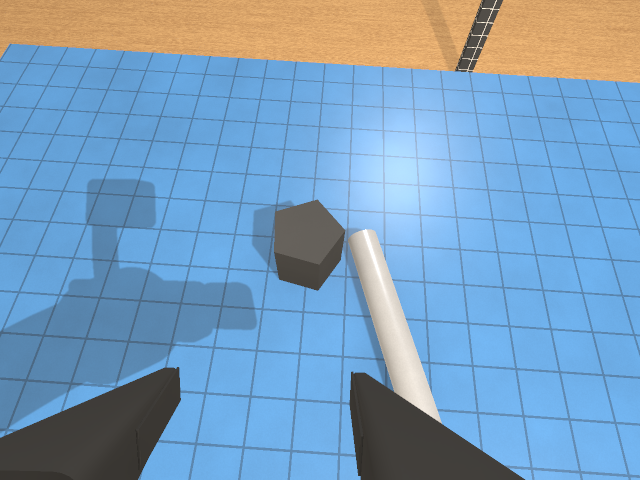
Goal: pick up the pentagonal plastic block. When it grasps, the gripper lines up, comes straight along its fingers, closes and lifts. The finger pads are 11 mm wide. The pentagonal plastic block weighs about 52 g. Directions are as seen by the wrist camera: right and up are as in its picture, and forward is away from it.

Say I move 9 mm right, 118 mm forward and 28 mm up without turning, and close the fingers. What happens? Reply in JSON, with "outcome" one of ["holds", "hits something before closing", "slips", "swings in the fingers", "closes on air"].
{"outcome": "slips"}

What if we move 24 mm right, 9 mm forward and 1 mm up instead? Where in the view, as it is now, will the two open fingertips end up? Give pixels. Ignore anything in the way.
(266, 371) and (424, 376)

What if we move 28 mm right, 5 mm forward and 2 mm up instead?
(277, 371) and (439, 376)

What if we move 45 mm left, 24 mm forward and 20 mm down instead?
(76, 415) and (218, 418)
